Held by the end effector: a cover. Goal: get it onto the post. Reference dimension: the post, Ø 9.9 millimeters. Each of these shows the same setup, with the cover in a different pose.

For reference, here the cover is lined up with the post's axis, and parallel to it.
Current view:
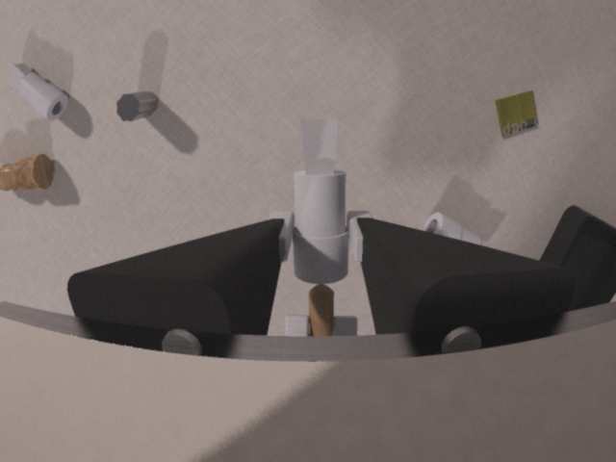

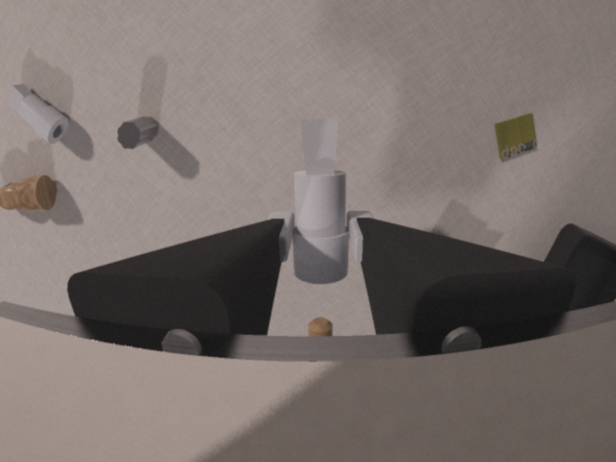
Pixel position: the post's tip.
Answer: (320, 321)

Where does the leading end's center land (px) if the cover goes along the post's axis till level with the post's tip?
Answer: (321, 321)

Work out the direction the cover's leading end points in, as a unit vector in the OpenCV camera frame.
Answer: [0.02, 0.95, 0.30]

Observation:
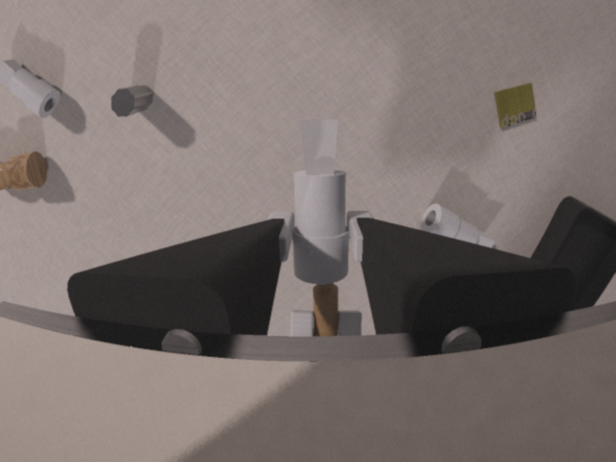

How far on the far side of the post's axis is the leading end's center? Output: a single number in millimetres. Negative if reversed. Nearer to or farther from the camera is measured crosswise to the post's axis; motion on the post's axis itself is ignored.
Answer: -1.0

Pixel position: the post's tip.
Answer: (325, 284)

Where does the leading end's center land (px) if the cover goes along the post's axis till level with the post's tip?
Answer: (321, 285)

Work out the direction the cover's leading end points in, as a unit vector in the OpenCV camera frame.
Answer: [0.02, 0.95, 0.30]

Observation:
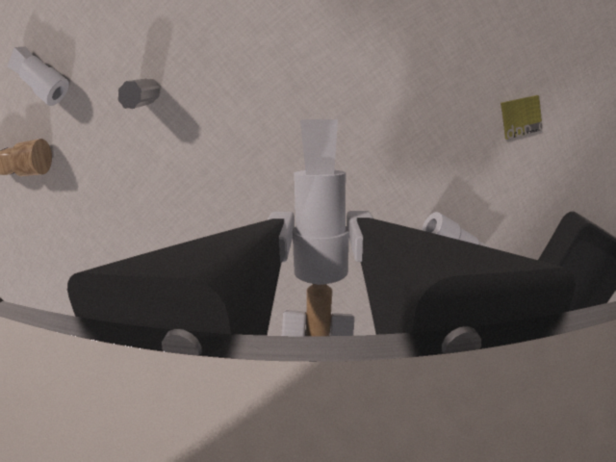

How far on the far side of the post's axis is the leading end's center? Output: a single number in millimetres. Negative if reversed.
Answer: -0.2

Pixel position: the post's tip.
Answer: (319, 285)

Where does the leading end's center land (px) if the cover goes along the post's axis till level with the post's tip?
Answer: (320, 285)

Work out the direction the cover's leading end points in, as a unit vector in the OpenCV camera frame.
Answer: [0.02, 0.95, 0.30]

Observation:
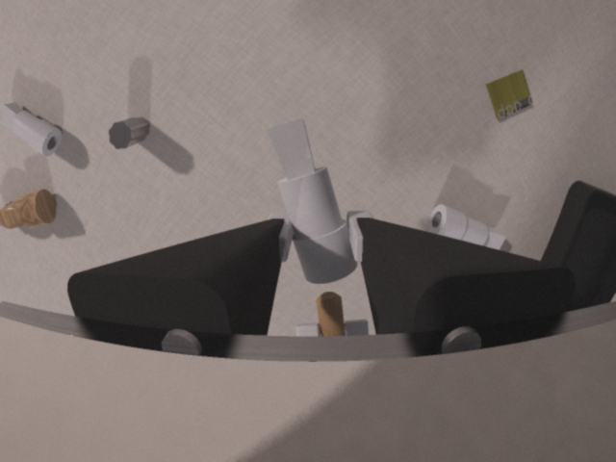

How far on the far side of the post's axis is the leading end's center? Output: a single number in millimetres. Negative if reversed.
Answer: +1.2

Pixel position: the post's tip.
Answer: (328, 295)

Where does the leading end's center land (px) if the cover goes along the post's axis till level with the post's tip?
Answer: (334, 292)

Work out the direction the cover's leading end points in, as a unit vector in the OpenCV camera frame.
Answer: [0.29, 0.92, 0.26]

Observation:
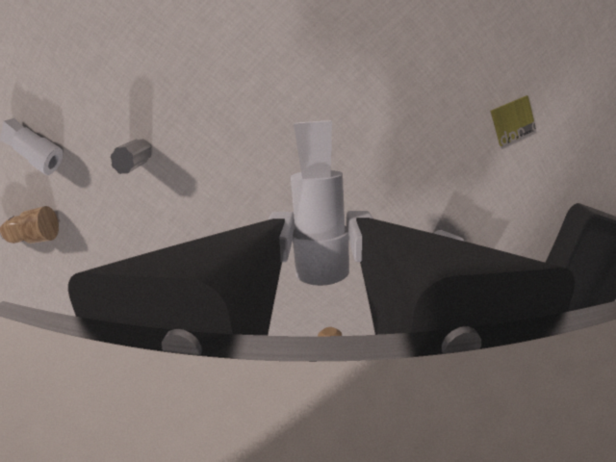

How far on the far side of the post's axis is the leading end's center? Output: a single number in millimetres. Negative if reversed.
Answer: +3.9

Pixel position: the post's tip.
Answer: (329, 331)

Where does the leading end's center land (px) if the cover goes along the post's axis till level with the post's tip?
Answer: (328, 325)

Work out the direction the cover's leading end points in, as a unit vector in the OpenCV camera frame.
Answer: [0.07, 0.94, 0.35]

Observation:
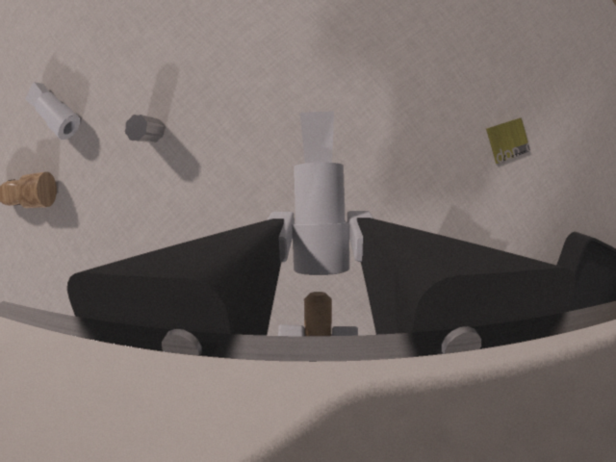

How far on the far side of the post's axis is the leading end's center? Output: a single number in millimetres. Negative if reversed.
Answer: +2.5

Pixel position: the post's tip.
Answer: (317, 293)

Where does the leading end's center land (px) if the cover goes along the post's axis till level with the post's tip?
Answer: (321, 291)

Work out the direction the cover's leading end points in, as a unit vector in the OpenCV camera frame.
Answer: [0.03, 1.00, 0.06]

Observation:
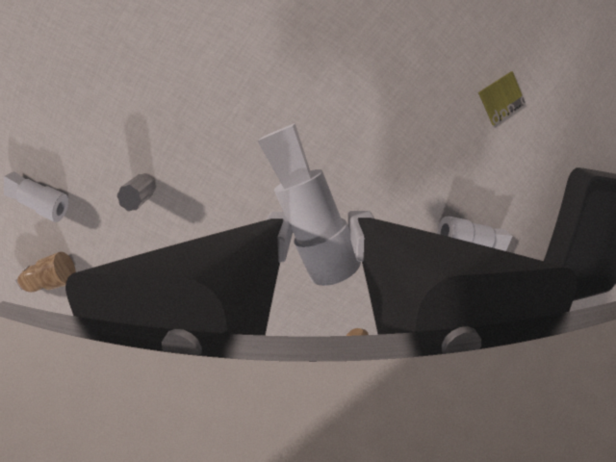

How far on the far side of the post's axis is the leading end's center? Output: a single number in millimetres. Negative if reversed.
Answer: +1.1

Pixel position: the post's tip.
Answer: (355, 332)

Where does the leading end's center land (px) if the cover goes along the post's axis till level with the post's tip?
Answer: (352, 331)

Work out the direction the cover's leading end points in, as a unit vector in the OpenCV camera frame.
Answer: [0.37, 0.86, 0.35]
